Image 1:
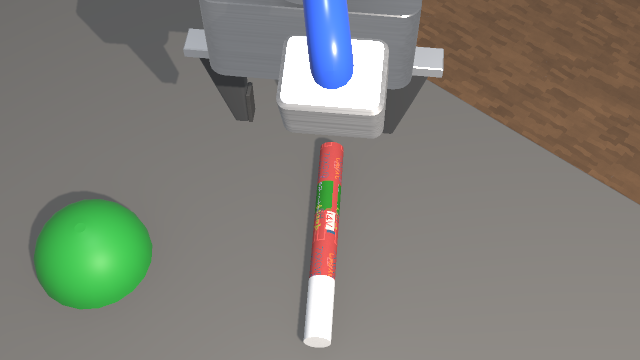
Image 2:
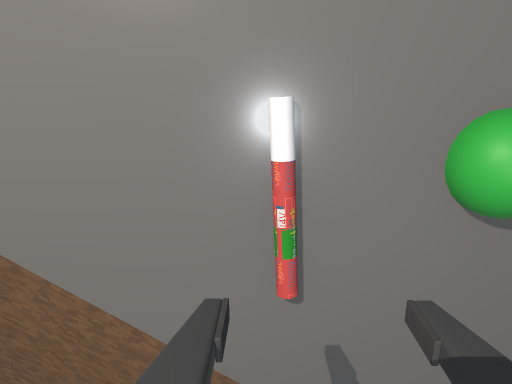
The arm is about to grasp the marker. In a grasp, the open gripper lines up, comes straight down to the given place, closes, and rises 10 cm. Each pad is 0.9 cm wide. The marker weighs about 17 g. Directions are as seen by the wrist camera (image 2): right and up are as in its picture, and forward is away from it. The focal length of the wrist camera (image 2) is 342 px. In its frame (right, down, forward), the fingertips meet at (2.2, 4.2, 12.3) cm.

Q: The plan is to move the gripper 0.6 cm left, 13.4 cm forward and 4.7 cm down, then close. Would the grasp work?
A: No

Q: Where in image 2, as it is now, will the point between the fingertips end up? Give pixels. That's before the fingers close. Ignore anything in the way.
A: (276, 310)

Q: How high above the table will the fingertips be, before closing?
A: 0.9 cm
